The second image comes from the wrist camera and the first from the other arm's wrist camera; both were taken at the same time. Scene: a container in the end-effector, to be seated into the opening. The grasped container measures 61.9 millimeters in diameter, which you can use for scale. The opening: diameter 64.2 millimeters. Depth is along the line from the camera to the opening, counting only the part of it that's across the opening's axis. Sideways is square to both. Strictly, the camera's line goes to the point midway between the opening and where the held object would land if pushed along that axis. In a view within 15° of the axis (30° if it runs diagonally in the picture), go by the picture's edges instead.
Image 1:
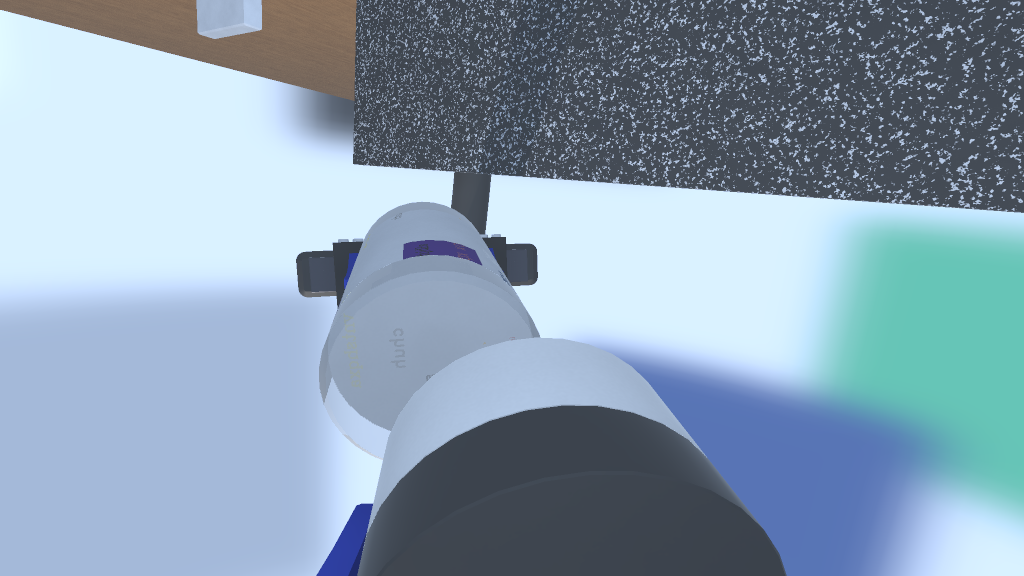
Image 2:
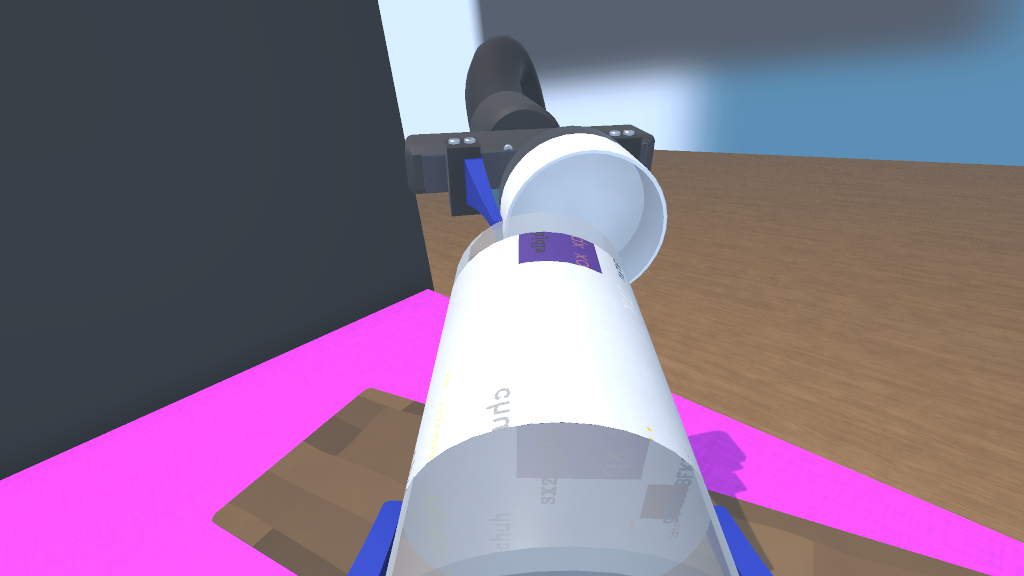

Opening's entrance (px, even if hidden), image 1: (531, 469)
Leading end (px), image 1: (437, 380)
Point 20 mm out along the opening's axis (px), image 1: (520, 420)
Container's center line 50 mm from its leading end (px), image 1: (430, 311)
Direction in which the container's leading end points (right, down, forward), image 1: [0.21, 0.33, -0.92]
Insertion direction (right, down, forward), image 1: [0.12, 0.31, -0.94]
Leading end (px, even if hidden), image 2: (539, 288)
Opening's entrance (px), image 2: (585, 232)
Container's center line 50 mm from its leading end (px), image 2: (545, 385)
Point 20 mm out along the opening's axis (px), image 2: (597, 254)
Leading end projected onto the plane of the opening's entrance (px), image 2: (531, 255)
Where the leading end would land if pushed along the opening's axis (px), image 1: (433, 439)
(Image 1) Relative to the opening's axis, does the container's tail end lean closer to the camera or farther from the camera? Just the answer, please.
Closer
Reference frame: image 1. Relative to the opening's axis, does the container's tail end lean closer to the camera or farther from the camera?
Closer
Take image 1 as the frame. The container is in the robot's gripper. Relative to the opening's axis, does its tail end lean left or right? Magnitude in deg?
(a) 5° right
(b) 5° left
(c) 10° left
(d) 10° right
b
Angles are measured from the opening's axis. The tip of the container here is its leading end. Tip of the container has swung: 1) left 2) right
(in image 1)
2
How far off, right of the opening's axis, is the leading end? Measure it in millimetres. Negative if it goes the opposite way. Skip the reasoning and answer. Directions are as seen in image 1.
-21.4
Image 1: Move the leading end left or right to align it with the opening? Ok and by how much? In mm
Right, 21.4 mm
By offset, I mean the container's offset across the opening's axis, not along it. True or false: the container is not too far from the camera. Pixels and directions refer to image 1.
True
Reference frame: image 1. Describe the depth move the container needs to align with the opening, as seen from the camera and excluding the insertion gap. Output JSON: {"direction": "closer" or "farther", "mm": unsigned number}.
{"direction": "farther", "mm": 11.3}
